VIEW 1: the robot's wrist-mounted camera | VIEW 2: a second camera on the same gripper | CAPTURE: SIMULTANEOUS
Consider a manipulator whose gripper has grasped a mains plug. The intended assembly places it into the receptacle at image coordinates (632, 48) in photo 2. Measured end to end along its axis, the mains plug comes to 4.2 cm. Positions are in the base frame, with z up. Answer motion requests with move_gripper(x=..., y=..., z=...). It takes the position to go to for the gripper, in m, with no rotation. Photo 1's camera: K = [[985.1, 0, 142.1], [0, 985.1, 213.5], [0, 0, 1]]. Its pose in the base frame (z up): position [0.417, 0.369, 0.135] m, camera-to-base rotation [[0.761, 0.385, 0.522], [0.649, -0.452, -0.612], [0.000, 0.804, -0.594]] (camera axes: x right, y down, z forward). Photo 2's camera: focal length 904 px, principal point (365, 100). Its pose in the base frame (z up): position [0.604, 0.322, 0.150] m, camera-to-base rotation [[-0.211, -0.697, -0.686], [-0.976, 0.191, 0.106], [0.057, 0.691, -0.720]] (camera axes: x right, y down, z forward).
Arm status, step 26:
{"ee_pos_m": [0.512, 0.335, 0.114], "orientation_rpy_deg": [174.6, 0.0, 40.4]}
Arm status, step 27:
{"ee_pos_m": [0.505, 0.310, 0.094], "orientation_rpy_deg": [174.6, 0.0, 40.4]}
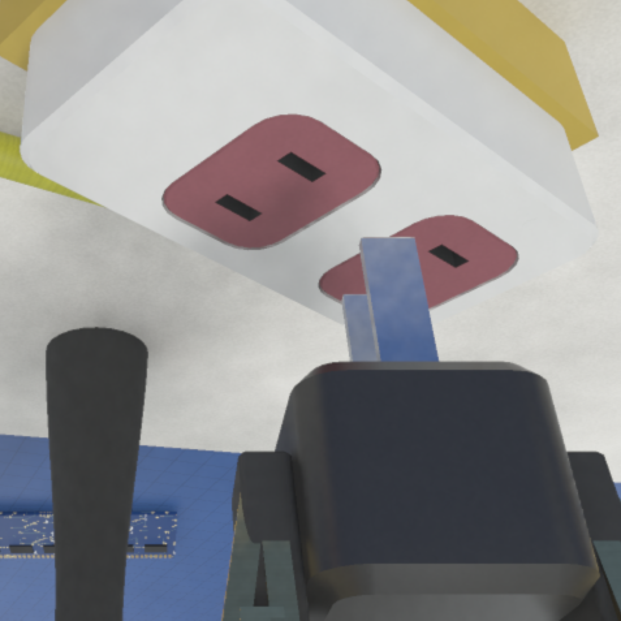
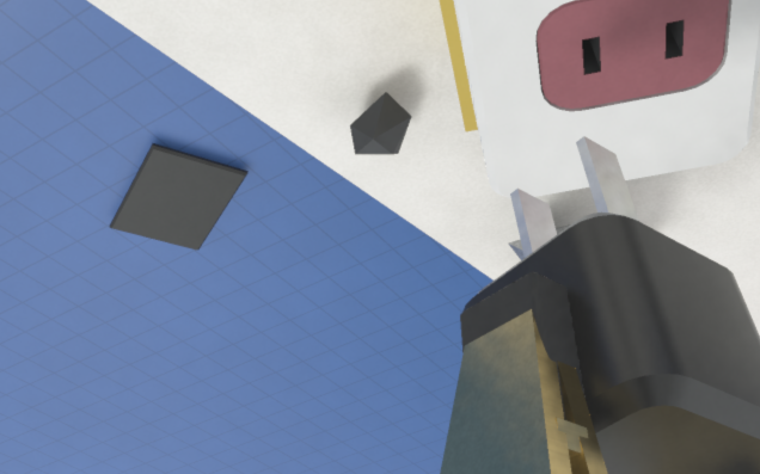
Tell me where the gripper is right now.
[0.505, 0.310, 0.094]
